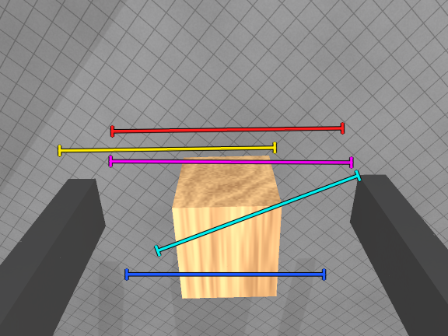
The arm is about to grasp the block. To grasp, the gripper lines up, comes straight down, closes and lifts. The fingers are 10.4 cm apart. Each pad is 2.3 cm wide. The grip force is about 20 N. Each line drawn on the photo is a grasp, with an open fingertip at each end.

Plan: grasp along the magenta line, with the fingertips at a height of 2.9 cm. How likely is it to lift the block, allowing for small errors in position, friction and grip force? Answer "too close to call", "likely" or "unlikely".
unlikely
